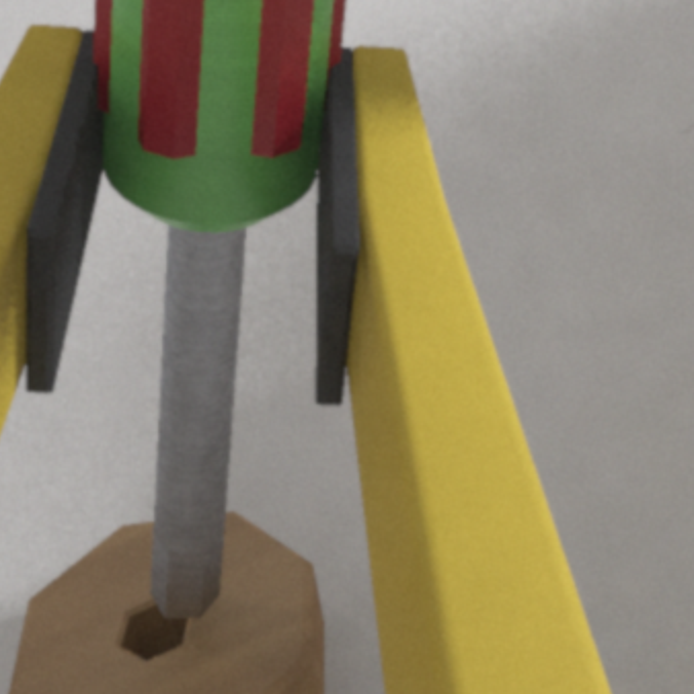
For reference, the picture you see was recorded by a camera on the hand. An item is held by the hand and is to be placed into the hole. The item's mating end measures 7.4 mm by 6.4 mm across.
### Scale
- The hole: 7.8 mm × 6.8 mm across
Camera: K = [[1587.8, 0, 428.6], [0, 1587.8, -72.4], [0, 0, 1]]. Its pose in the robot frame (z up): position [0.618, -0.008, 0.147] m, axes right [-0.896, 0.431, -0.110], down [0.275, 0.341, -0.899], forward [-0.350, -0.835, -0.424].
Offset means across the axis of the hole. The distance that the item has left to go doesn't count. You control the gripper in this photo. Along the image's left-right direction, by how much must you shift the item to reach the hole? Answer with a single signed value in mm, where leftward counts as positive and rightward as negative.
+3.8 mm

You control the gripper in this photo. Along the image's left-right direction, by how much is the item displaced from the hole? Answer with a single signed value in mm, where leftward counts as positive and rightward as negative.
-3.8 mm

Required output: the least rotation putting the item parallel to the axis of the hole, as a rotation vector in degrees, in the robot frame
[5, 12, 0]

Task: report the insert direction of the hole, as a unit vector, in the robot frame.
[0.00, 0.00, -1.00]

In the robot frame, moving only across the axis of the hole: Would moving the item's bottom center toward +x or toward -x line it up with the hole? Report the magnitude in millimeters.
+x, 3.8 mm

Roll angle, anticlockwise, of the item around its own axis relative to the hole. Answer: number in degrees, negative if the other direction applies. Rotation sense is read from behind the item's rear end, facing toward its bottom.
-22.2

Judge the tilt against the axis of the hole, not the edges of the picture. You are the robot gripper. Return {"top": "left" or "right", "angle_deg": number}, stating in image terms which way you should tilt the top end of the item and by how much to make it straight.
{"top": "left", "angle_deg": 12.1}

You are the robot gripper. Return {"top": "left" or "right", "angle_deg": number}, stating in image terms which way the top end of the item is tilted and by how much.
{"top": "right", "angle_deg": 12.1}

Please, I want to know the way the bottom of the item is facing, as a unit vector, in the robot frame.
[0.20, -0.08, -0.98]
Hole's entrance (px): [154, 627]
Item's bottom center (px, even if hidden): [184, 596]
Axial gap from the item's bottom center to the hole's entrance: 2.8 mm
